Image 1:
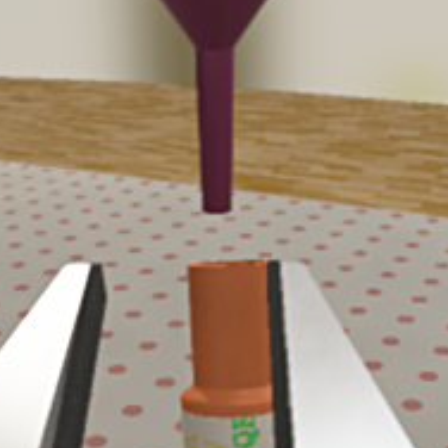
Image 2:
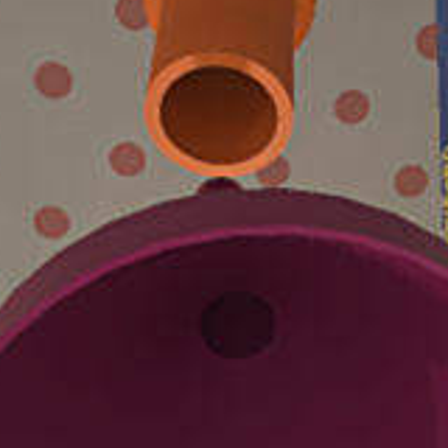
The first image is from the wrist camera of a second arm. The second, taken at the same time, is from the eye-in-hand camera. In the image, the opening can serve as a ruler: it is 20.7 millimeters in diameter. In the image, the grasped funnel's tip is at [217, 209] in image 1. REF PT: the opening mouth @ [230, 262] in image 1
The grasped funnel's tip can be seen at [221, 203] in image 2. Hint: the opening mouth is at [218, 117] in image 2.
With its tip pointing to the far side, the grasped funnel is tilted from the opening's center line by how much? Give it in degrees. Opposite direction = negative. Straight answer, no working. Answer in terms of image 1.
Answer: +20

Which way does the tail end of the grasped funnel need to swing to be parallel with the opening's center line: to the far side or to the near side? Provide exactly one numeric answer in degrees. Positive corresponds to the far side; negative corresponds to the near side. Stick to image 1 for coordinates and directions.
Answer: +20

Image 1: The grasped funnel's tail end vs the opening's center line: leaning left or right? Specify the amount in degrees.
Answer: 2° right

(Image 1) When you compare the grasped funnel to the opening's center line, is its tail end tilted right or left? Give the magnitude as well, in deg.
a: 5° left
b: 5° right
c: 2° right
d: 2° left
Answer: c
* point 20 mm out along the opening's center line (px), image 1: [227, 194]
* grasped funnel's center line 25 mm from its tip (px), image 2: [228, 258]
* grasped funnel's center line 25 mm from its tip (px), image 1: [215, 128]

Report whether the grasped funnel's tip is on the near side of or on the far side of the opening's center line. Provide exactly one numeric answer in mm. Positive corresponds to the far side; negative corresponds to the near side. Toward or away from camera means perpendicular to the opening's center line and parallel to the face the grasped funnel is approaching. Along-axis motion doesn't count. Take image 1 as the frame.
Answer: +5.5

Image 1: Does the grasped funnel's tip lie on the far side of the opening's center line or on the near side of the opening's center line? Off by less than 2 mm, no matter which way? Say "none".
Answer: far side
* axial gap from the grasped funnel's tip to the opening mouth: 15.9 mm

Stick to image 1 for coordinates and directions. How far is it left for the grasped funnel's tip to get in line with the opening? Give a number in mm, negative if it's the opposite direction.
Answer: -3.3
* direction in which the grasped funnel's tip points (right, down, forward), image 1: [0.00, 0.94, 0.34]
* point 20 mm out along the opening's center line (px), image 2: [212, 188]
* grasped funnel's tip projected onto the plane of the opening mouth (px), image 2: [225, 147]
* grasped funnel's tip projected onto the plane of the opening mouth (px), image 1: [219, 262]
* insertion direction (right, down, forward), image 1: [0.05, 1.00, -0.01]

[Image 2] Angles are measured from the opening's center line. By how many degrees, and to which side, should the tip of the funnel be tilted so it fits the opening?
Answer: 4° to the right

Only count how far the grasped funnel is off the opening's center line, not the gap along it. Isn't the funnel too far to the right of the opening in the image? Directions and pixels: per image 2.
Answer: Yes

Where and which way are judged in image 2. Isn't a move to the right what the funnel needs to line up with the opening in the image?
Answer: No
